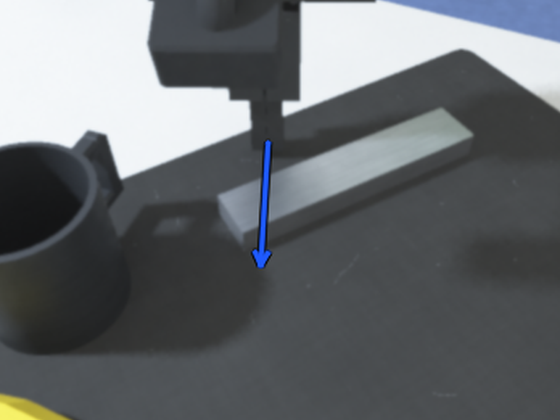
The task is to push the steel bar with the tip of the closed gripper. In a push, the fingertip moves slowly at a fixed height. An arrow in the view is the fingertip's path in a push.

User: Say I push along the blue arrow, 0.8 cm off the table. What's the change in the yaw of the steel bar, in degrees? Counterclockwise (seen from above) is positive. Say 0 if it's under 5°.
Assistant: 29
